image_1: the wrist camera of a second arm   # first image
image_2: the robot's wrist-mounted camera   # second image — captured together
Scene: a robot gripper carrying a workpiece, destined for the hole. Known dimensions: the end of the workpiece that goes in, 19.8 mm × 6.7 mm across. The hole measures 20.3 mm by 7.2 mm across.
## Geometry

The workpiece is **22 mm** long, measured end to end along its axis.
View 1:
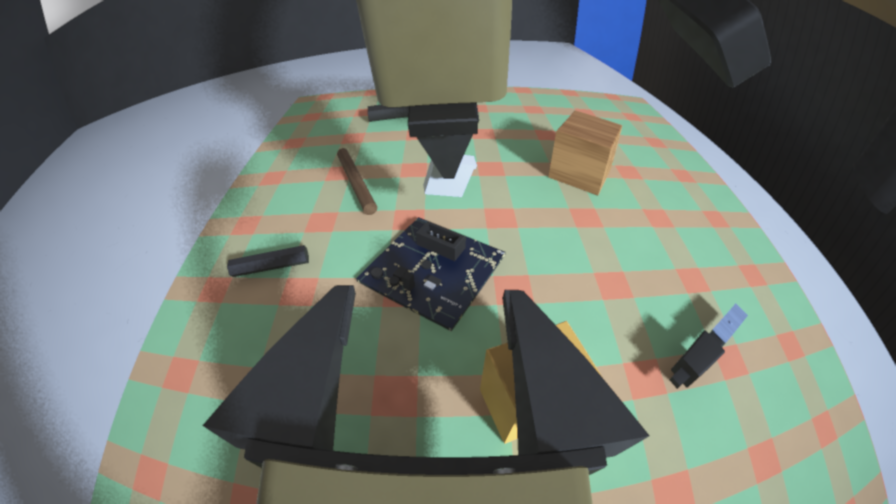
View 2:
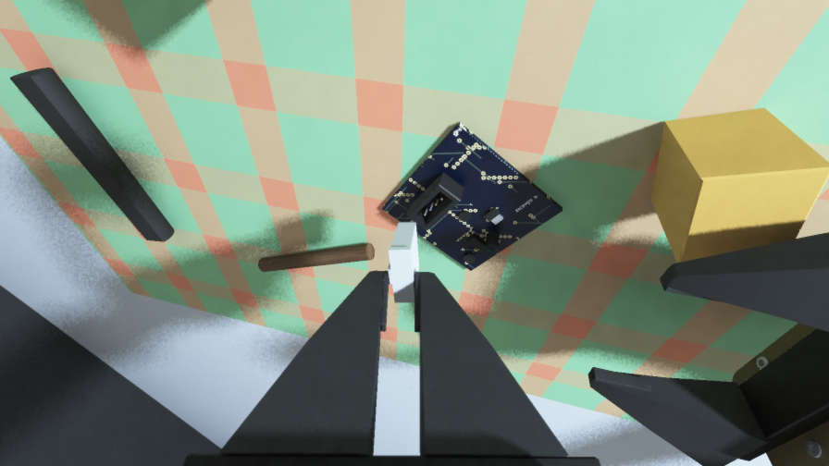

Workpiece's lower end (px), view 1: (442, 191)
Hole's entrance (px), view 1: (440, 233)
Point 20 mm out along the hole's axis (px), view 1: (439, 205)
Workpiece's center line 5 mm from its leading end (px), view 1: (444, 184)
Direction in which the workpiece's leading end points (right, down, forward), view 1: [-0.25, 0.59, 0.76]
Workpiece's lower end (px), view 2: (409, 244)
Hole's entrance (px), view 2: (432, 209)
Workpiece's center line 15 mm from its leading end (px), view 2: (404, 265)
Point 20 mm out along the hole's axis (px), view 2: (422, 239)
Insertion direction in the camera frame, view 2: [0.24, -0.66, 0.71]
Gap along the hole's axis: 25.7 mm
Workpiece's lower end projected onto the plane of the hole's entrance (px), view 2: (423, 205)
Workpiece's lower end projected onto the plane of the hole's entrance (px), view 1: (443, 228)

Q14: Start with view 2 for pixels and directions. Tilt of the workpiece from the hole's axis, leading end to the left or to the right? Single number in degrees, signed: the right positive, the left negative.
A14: -4

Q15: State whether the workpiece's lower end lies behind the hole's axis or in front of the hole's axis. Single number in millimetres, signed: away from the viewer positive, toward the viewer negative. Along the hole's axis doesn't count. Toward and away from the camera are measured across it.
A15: -0.7

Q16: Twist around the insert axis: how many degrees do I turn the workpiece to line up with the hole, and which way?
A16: 42°, clockwise

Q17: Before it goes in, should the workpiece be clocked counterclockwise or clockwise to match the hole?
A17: clockwise

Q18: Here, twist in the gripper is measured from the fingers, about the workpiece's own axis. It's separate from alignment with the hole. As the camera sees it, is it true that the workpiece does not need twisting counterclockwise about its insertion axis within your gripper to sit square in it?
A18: Yes

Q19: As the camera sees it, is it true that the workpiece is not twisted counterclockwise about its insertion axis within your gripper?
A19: No

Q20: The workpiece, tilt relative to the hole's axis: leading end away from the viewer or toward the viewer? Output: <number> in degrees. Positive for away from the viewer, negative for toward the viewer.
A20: 17

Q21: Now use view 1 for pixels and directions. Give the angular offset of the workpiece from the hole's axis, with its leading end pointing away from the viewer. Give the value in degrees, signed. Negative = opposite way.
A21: 8

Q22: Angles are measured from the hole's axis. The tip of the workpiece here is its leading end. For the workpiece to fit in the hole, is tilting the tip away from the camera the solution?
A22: No
